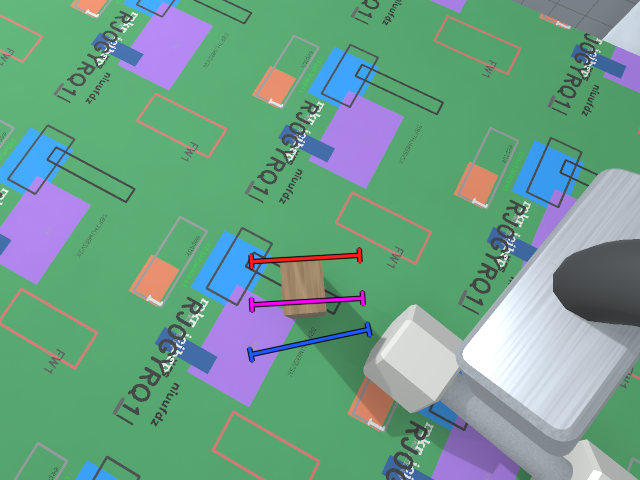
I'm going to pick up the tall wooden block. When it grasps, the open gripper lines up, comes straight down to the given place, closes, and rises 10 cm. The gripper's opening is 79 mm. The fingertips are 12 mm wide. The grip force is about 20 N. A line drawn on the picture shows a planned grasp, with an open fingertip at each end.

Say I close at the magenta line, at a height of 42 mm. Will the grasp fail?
No
